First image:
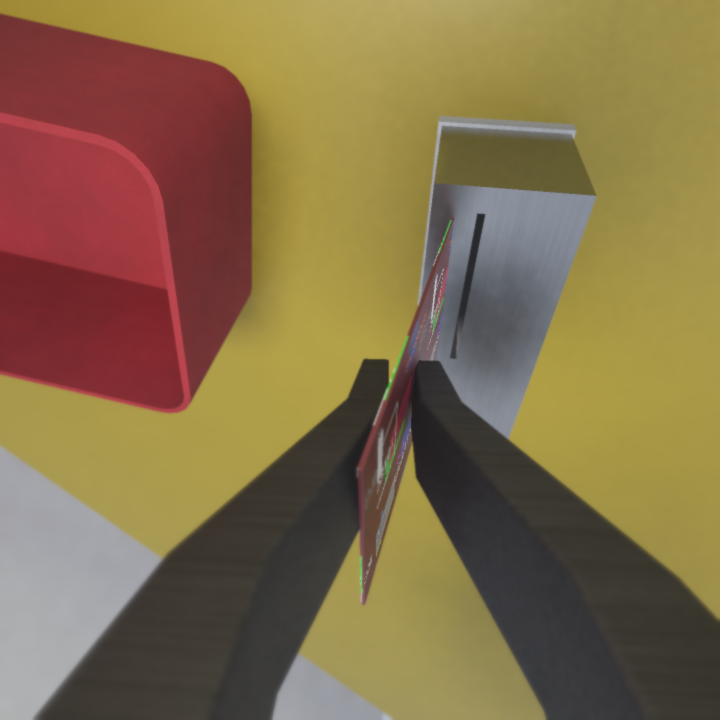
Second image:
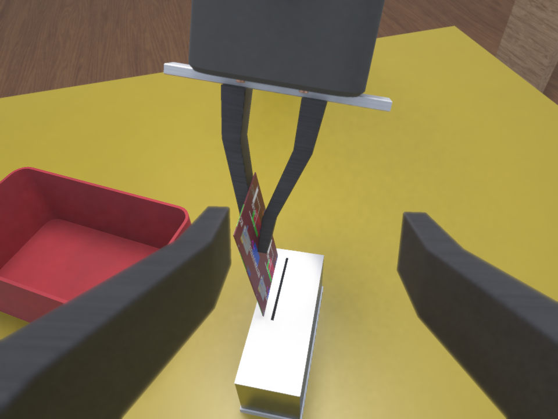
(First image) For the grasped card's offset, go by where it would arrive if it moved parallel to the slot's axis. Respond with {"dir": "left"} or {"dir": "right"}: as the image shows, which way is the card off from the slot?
{"dir": "left"}
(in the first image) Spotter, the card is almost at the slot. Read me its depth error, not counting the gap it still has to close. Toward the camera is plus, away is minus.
+0.7 mm
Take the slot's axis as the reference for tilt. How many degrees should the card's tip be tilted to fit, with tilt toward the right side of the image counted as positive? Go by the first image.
-8°
